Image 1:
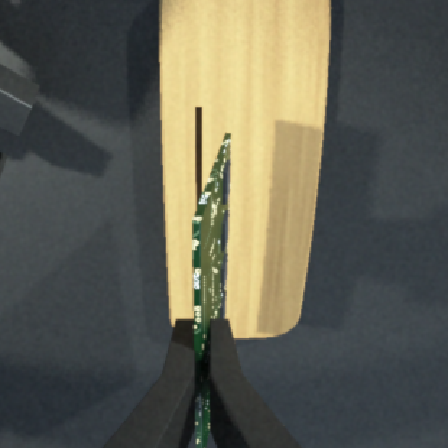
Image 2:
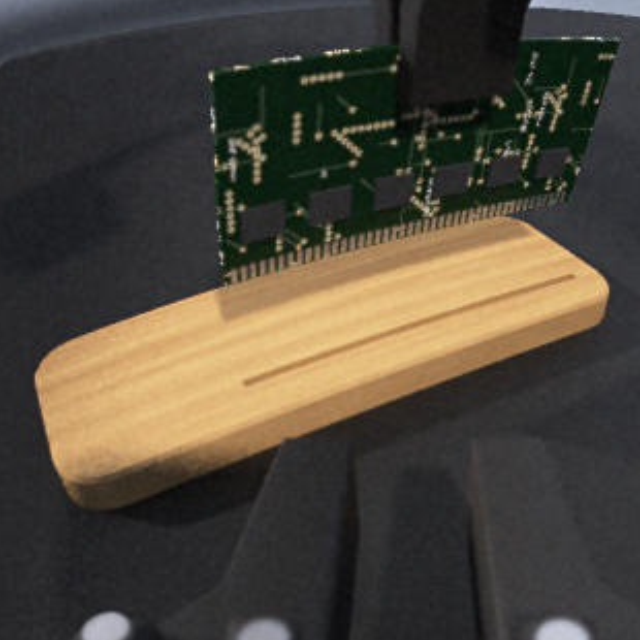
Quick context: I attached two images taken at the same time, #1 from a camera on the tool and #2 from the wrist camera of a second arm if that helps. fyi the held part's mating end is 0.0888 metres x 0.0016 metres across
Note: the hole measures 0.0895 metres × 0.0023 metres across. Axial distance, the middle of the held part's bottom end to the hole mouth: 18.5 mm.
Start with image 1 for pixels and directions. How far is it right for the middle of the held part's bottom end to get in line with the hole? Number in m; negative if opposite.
-0.0081
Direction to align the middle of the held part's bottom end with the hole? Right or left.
Left
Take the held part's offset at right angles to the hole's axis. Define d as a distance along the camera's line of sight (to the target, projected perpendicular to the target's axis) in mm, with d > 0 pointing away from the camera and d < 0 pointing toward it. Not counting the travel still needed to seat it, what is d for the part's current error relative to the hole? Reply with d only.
1.5
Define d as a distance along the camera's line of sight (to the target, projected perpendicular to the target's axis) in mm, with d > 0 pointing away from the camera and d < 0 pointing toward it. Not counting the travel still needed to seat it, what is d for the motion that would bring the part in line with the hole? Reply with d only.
-1.5
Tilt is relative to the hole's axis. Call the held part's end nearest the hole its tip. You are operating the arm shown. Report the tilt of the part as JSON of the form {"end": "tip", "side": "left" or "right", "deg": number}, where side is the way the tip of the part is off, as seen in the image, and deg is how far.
{"end": "tip", "side": "right", "deg": 10}
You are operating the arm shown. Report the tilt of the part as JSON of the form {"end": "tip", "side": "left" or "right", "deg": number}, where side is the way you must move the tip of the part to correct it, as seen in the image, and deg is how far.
{"end": "tip", "side": "left", "deg": 10}
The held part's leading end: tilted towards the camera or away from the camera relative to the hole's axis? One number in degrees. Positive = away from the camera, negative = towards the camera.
0
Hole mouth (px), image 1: (199, 232)
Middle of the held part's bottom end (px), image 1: (225, 267)
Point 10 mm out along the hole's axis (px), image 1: (198, 249)
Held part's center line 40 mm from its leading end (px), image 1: (202, 364)
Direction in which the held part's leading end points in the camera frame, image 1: [0.18, -0.30, 0.94]
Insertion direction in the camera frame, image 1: [0.00, -0.30, 0.96]
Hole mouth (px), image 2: (428, 320)
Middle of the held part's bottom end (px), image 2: (416, 232)
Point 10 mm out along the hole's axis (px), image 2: (430, 282)
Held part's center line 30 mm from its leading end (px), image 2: (436, 112)
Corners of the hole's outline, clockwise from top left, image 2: (247, 378), (567, 274), (573, 278), (252, 384)
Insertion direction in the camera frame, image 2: [-0.02, 0.68, 0.73]
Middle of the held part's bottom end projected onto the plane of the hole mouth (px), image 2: (414, 301)
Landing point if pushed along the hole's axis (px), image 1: (222, 235)
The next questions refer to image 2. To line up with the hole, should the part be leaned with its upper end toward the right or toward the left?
Its upper end should be leaned toward the left.
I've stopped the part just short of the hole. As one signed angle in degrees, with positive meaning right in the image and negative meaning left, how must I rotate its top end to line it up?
-6°
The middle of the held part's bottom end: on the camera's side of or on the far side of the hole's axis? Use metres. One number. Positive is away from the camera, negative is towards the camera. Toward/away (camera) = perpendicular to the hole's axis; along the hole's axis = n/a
0.0075
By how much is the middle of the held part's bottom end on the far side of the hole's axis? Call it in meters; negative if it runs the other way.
0.0075
